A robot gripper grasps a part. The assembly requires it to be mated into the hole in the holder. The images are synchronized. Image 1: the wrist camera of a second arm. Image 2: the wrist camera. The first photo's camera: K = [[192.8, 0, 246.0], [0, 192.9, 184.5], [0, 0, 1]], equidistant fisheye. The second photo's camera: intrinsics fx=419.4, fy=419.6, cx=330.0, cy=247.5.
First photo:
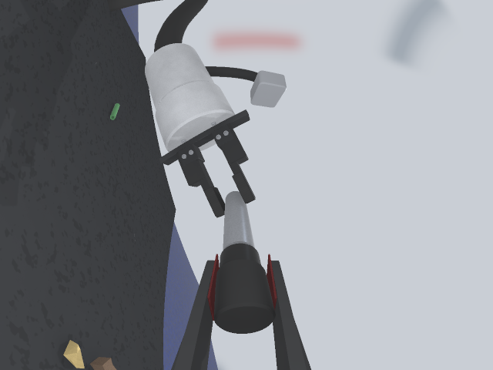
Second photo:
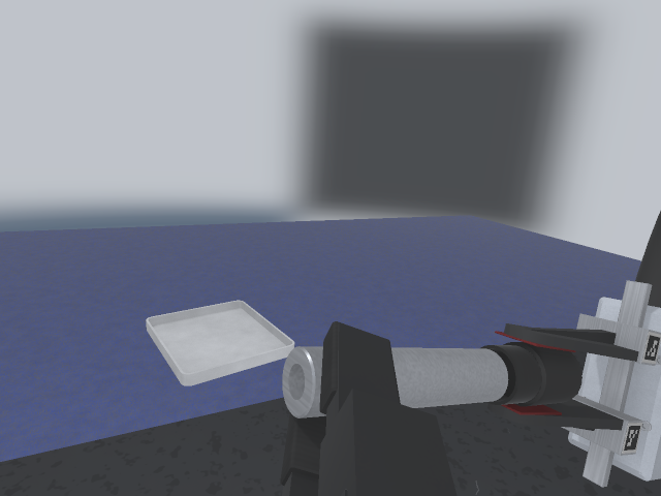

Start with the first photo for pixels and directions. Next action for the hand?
It's lined up and straight, so slide it straight in.
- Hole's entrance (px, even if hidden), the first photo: (239, 258)
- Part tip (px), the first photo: (239, 254)
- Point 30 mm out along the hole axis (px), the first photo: (237, 232)
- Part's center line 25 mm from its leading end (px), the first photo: (237, 233)
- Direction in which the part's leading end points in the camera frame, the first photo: [0.08, 0.32, -0.95]
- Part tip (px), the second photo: (485, 374)
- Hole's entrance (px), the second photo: (492, 374)
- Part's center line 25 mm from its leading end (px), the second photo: (442, 376)
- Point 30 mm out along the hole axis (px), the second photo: (440, 376)
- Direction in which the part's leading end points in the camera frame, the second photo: [0.85, 0.13, 0.52]
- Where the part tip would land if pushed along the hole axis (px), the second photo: (492, 374)
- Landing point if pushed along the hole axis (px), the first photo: (239, 258)
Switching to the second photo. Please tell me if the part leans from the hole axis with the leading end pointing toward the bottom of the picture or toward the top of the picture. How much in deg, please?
0°
